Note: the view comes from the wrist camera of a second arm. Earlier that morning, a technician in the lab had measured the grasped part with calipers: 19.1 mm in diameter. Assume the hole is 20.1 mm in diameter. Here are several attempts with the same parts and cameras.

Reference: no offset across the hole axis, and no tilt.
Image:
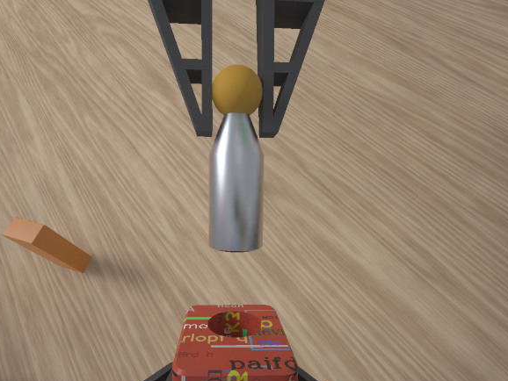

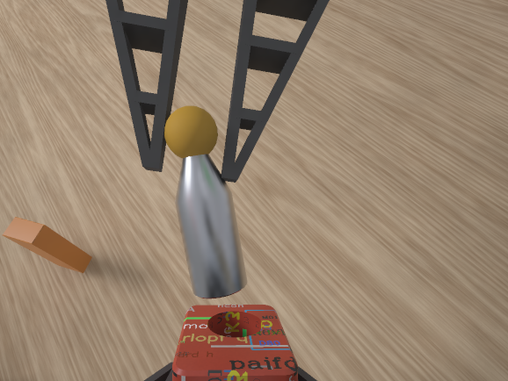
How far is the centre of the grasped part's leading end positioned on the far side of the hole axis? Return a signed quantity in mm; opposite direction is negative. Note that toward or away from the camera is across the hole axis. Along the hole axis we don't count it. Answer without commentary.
-4
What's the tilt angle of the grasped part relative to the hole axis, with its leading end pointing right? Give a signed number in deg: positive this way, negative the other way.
+10
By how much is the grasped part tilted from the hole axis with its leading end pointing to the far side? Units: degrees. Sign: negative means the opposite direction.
+1
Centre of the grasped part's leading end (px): (220, 287)
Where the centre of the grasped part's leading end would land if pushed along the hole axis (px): (220, 329)

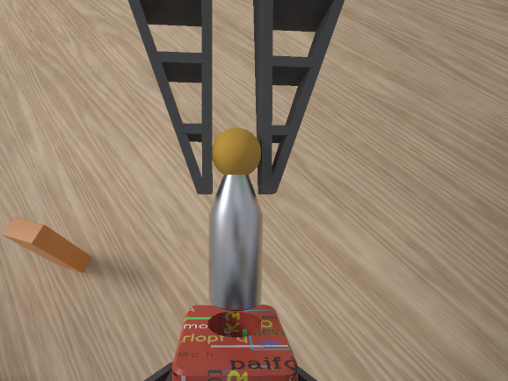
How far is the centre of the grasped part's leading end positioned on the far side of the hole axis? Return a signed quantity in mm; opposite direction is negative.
0
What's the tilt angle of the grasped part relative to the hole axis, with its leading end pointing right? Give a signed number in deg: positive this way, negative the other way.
0
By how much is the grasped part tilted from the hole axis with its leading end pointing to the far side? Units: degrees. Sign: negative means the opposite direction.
0
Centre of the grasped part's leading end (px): (235, 300)
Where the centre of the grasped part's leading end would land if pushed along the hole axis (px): (234, 322)

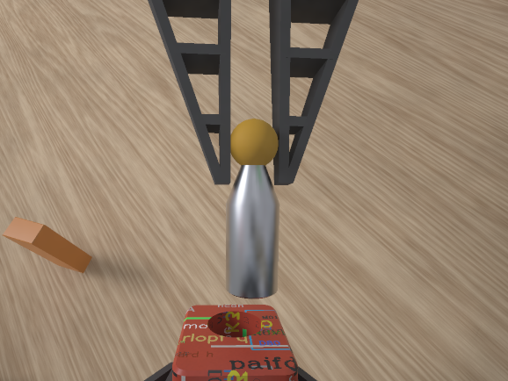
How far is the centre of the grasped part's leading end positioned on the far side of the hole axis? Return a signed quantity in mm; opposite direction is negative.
+3
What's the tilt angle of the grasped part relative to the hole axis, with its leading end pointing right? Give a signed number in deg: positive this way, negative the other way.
0
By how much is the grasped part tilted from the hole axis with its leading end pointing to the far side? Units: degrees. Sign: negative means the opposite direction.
0
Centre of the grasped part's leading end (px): (251, 289)
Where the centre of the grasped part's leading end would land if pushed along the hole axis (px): (251, 320)

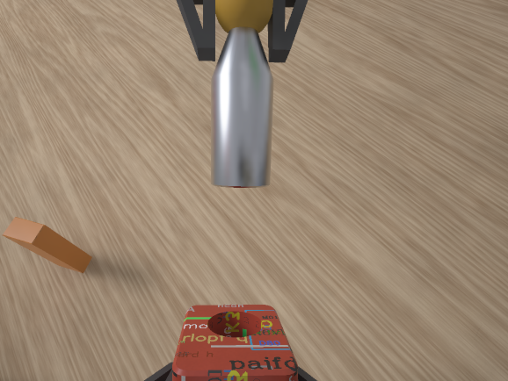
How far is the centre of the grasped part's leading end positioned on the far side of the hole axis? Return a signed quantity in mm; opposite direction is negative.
-7
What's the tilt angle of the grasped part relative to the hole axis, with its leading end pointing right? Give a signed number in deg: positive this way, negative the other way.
0
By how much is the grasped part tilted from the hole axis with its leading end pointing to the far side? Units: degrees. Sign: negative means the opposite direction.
+4
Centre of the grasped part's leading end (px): (240, 184)
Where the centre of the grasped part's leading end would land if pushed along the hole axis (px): (238, 333)

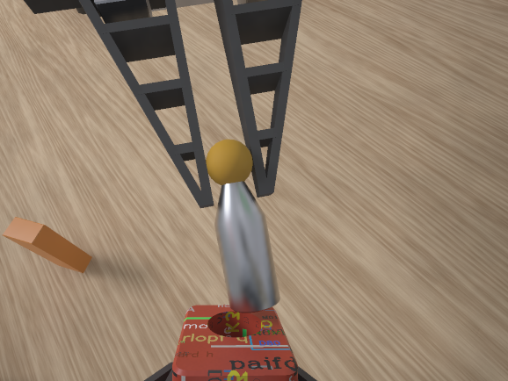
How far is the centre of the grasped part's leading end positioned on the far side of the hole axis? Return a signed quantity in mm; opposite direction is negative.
+4
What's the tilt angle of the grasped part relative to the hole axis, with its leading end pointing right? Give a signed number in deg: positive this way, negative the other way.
+11
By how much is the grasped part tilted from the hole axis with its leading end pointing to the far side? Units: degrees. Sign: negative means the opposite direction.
-3
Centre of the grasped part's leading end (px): (255, 302)
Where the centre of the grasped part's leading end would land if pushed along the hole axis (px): (254, 319)

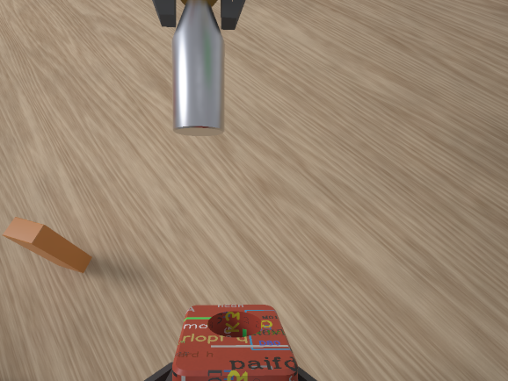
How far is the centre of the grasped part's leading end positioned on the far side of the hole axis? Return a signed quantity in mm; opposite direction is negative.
+10
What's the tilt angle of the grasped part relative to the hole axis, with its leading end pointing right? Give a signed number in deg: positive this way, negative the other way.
0
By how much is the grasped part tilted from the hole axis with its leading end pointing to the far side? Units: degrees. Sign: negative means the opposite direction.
-2
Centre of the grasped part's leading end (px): (198, 132)
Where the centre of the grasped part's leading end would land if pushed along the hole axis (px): (199, 311)

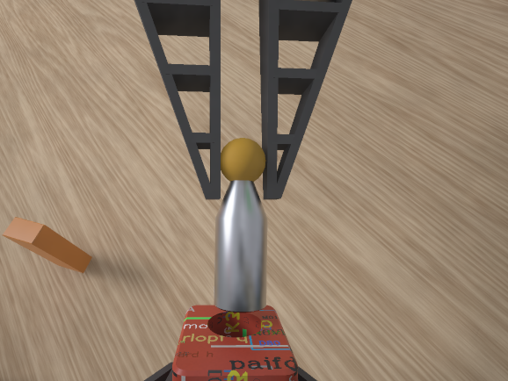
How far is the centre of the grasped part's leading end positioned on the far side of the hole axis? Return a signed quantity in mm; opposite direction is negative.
+1
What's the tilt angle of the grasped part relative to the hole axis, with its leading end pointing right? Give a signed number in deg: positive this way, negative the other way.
0
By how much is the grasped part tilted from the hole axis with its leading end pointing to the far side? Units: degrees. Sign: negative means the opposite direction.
-7
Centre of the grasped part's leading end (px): (240, 304)
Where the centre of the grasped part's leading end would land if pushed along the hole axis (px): (239, 322)
